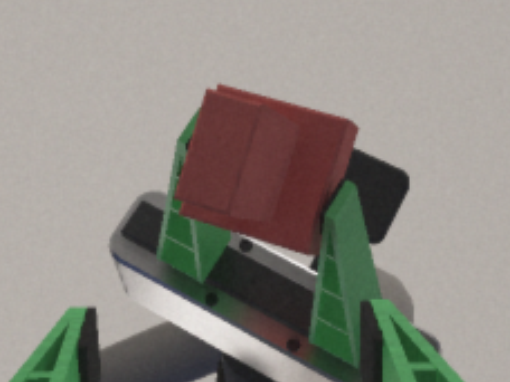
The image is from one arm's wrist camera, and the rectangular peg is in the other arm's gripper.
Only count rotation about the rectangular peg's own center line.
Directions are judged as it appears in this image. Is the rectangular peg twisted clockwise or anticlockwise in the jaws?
anticlockwise
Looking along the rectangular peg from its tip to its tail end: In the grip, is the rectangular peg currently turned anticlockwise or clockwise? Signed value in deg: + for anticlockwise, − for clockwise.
+10.0
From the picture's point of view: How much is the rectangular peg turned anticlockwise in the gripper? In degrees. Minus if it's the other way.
+10.0
